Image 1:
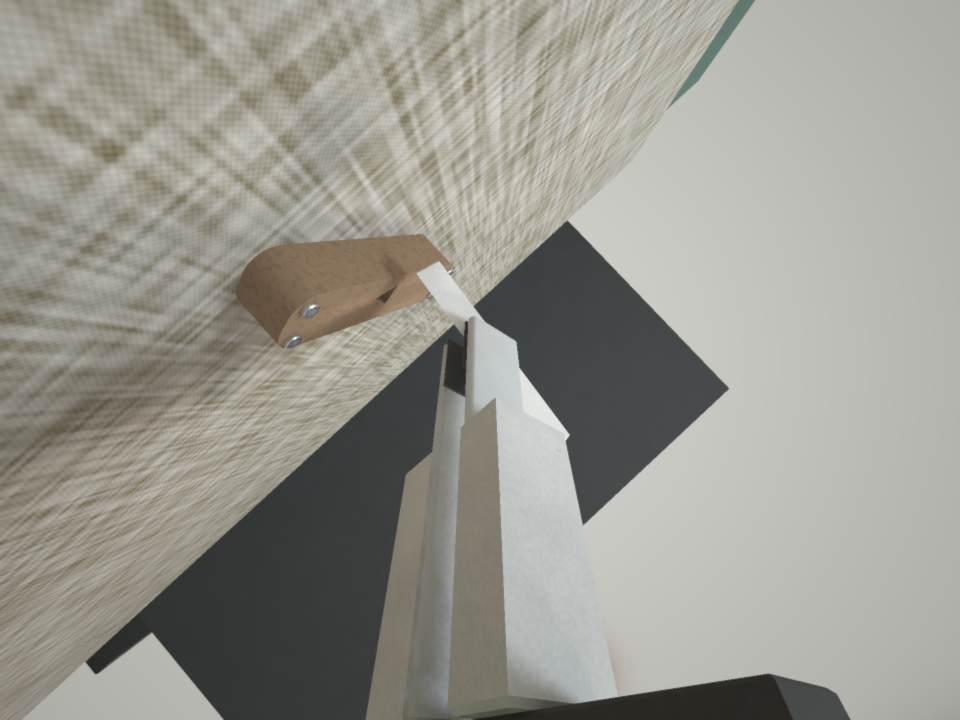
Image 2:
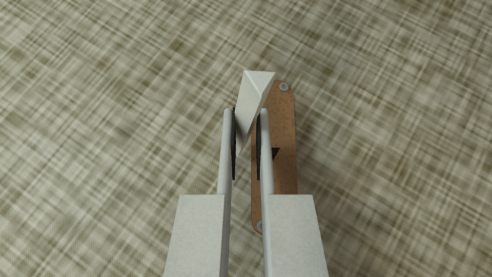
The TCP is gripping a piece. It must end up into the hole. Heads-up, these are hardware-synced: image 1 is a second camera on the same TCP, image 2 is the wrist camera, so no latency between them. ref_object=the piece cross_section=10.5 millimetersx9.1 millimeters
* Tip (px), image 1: (424, 270)
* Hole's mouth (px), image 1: (386, 295)
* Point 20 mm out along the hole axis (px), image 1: (421, 334)
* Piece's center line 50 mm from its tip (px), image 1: (508, 381)
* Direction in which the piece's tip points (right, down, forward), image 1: [-0.60, -0.80, -0.01]
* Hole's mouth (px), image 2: (270, 152)
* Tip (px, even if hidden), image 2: (237, 146)
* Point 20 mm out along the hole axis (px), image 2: (273, 143)
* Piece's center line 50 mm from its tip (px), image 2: (249, 113)
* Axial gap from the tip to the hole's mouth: 5 mm
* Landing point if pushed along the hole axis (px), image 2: (237, 149)
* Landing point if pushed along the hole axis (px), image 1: (414, 259)
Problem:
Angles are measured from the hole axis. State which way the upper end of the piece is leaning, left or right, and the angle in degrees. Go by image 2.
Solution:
Right, 7 degrees
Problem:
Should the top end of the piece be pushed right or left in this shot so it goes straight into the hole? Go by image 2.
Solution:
Left.
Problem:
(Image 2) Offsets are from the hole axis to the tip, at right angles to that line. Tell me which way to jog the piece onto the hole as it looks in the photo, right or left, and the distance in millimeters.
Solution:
Right, 19 millimeters
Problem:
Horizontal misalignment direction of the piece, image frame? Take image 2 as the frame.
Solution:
left
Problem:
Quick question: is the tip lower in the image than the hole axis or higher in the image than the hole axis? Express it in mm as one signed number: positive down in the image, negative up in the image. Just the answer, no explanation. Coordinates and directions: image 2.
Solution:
-2
